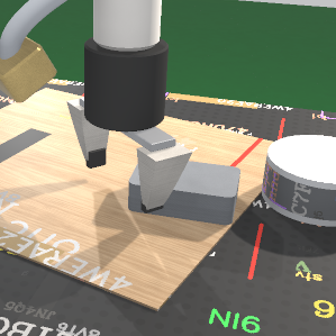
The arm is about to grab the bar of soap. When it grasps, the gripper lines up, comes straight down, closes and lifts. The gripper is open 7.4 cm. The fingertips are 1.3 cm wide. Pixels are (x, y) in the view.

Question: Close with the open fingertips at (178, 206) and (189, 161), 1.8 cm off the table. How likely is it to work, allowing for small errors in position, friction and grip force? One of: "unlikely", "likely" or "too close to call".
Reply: likely
